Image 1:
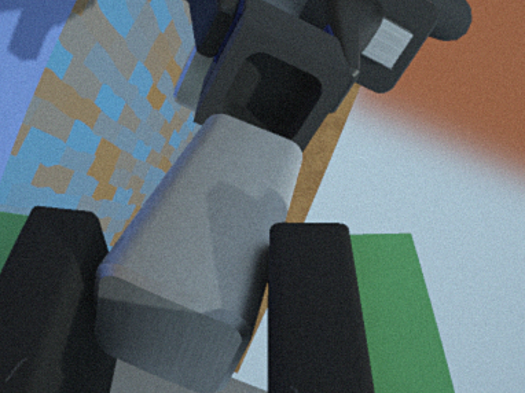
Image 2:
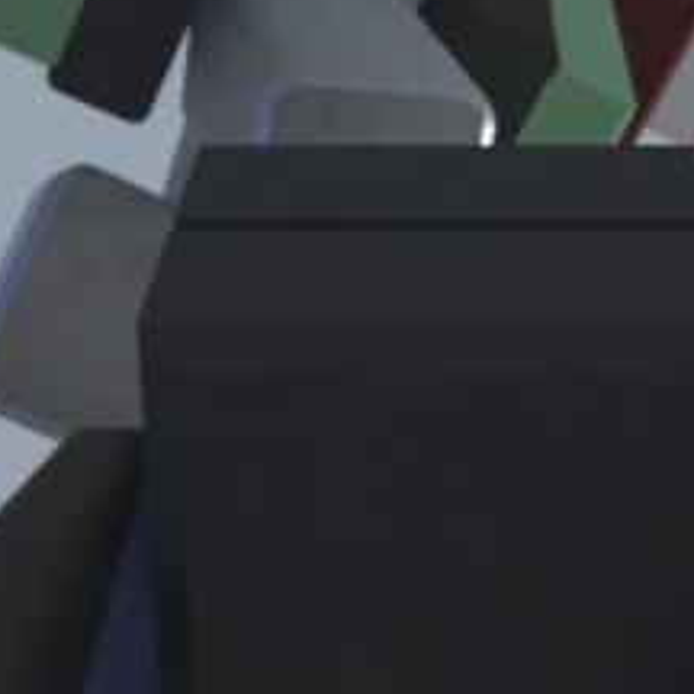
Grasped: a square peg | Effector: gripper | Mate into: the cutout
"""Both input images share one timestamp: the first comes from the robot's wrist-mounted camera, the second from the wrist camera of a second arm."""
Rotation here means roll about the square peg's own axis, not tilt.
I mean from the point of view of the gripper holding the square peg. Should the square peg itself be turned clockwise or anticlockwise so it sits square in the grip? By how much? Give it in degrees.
anticlockwise, 17 degrees

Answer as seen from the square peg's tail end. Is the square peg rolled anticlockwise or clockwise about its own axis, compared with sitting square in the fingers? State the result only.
clockwise

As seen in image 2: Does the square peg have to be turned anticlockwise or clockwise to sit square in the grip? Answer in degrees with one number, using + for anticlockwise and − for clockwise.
-17

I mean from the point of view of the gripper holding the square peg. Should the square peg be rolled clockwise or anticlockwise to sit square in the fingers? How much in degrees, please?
anticlockwise, 17 degrees
